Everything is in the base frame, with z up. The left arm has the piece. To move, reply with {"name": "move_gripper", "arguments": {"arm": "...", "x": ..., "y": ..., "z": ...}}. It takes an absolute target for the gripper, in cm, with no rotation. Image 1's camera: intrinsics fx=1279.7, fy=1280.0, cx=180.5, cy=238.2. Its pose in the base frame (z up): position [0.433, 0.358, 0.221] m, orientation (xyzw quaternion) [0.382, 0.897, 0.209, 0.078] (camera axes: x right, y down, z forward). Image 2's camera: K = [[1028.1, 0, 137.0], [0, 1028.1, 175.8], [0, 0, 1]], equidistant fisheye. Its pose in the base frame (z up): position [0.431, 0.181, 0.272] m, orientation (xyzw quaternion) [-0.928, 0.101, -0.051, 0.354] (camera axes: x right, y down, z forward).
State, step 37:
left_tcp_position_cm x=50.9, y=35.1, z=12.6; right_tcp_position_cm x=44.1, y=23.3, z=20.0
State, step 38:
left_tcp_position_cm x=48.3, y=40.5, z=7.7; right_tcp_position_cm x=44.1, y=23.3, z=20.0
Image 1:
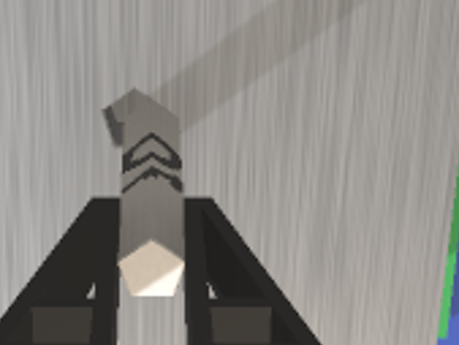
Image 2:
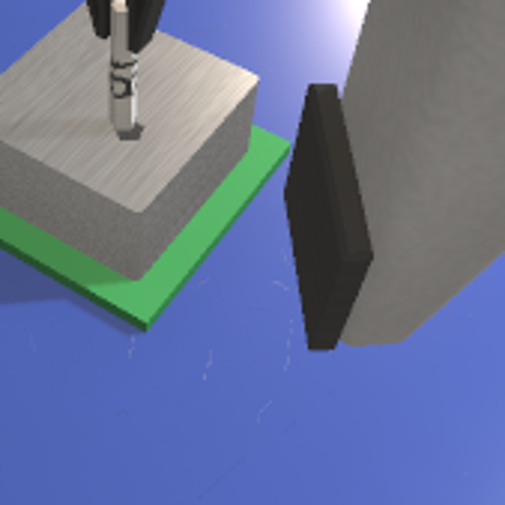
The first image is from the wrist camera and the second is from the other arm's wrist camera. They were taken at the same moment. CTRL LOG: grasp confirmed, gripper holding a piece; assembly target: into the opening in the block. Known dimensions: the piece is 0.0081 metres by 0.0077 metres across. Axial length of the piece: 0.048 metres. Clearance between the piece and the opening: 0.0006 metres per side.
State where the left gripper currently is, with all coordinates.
x=48.3, y=40.5, z=7.7
